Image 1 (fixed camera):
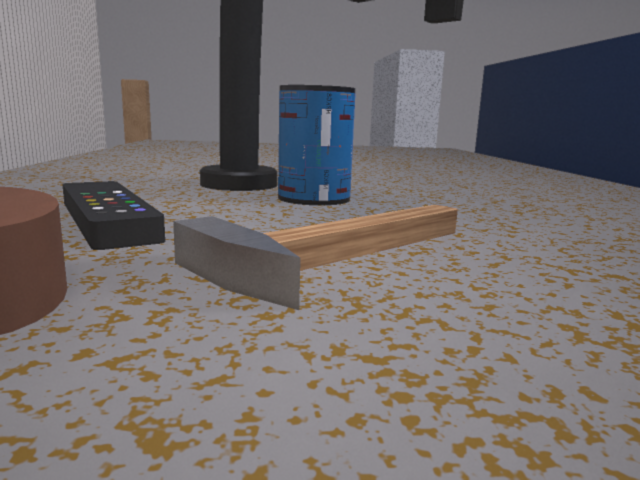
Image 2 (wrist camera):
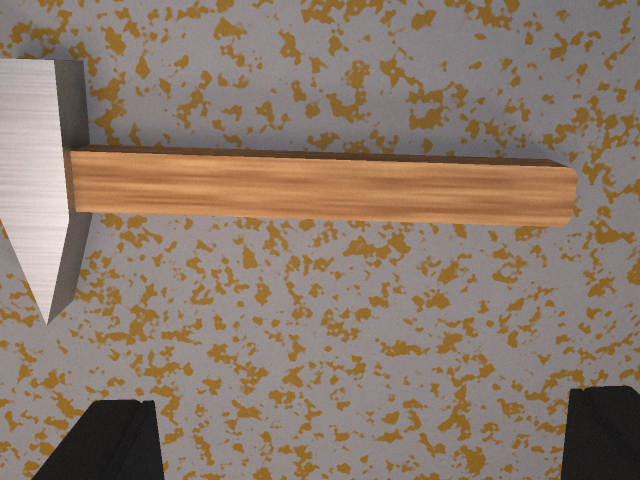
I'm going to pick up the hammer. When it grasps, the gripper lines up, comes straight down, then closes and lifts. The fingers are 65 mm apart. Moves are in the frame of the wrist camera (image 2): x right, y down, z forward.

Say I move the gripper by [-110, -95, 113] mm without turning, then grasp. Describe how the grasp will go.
It's held firmly, and lifts cleanly.
